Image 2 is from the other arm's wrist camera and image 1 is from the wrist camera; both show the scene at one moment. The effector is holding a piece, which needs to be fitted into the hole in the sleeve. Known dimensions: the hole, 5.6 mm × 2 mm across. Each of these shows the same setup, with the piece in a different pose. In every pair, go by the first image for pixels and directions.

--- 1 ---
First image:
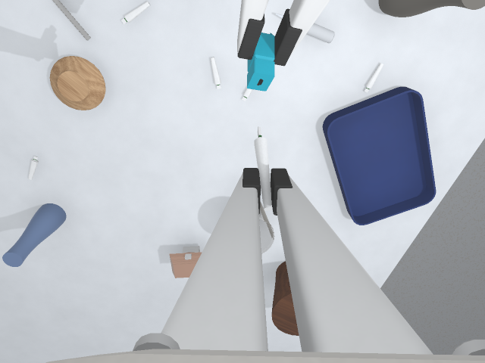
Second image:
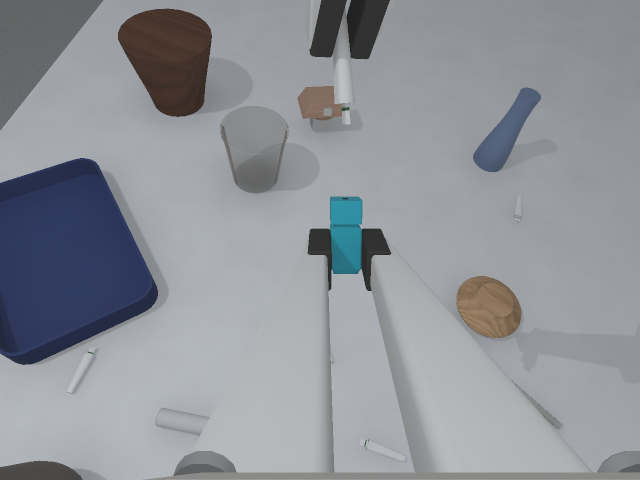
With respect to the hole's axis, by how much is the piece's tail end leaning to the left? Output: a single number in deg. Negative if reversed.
-6

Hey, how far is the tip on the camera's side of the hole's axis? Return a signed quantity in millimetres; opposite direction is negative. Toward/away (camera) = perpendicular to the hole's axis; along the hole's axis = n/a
-1

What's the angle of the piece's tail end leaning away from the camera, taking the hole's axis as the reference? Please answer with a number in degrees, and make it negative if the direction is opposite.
-4

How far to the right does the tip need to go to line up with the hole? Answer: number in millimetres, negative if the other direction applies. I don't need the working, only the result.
0

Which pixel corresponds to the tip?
[259, 129]

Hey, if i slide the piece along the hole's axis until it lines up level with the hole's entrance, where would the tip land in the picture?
[259, 83]

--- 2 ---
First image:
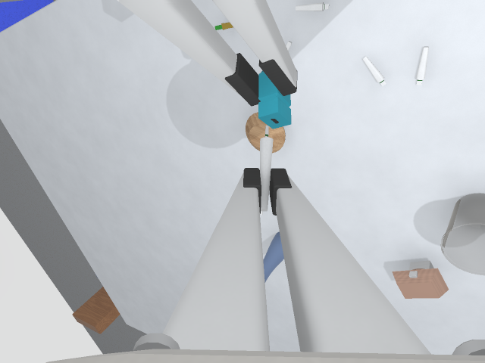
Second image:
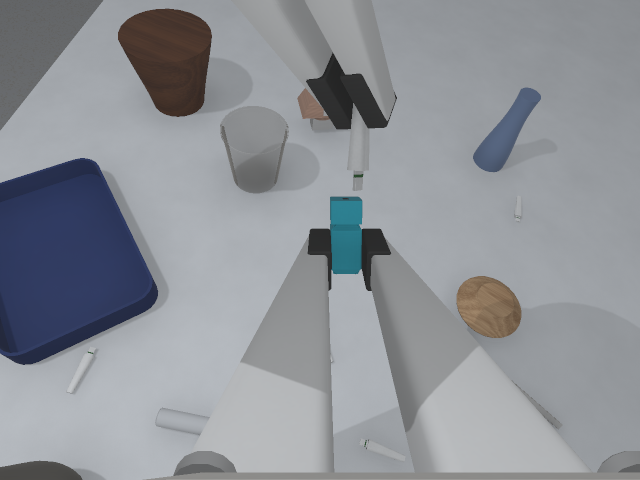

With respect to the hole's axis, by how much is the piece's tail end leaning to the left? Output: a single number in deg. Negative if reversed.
2

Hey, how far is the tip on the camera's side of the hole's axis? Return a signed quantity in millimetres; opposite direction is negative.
-1

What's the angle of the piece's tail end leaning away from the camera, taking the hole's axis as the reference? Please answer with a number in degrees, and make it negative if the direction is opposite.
0

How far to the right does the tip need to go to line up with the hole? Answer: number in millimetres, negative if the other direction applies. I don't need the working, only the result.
4

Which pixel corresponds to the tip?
[267, 127]

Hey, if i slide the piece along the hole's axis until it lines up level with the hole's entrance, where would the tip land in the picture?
[267, 122]
